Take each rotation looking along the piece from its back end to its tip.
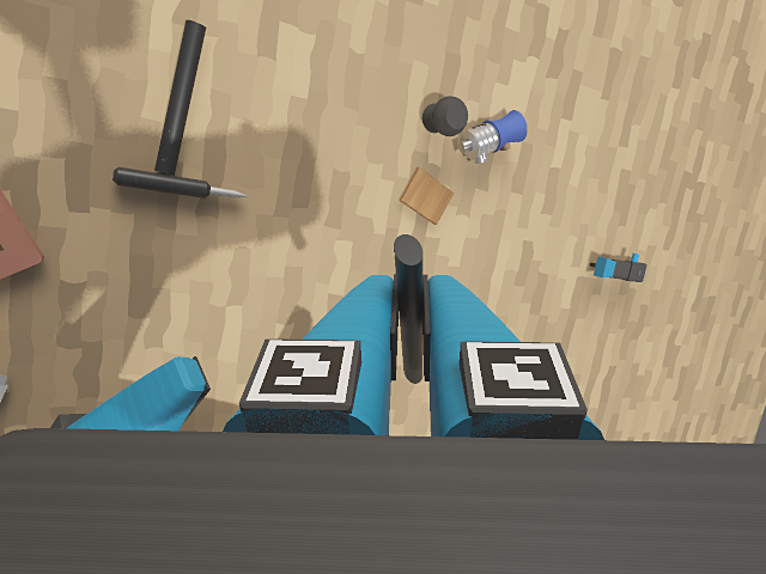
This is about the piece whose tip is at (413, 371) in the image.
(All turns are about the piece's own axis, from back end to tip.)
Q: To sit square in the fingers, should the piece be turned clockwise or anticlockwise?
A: clockwise
